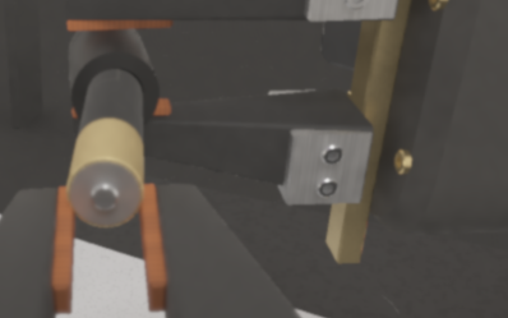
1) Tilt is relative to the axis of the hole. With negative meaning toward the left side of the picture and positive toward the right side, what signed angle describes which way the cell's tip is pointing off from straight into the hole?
+6°
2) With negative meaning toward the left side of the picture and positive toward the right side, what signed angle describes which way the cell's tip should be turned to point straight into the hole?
-6°
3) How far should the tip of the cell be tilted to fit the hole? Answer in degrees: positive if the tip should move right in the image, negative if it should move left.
-6°
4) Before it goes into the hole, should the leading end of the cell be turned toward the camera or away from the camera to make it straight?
toward
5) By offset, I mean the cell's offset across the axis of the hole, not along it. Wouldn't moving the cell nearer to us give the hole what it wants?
No
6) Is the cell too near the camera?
Yes
